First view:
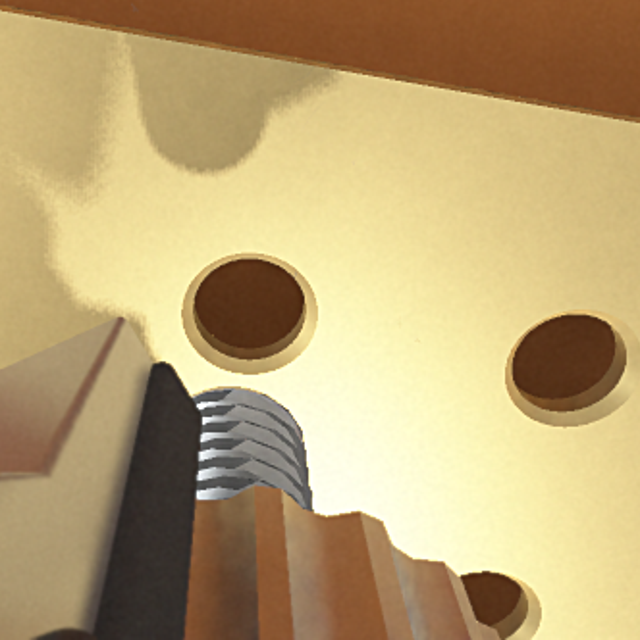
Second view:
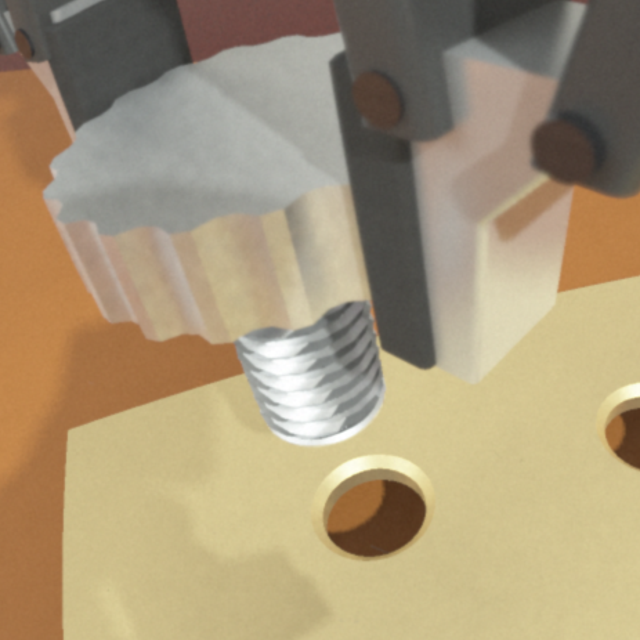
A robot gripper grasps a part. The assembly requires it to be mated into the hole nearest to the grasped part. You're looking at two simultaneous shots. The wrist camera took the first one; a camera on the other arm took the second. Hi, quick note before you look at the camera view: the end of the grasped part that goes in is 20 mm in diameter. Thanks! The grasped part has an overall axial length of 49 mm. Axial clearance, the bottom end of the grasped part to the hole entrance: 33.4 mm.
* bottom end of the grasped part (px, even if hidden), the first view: [230, 446]
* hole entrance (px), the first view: [249, 315]
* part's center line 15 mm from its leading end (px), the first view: [229, 532]
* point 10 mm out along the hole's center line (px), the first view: [250, 344]
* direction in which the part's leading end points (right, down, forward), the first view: [0.03, -0.29, 0.96]
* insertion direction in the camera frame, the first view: [0.03, -0.30, 0.95]
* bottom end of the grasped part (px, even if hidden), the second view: [324, 400]
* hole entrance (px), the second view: [372, 505]
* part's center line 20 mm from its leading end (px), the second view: [295, 302]
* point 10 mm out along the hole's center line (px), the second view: [363, 474]
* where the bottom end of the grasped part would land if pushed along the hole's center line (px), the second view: [361, 517]
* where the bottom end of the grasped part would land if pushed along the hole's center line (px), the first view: [233, 322]
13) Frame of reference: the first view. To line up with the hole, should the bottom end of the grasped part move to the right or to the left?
right
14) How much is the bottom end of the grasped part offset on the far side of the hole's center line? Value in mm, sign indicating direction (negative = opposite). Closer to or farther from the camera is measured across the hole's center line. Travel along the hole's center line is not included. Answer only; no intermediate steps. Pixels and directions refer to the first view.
1.5
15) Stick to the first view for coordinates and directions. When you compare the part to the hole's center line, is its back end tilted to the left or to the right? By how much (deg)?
0 deg
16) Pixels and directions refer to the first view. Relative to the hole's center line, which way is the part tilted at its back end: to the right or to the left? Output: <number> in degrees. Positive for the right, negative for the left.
0
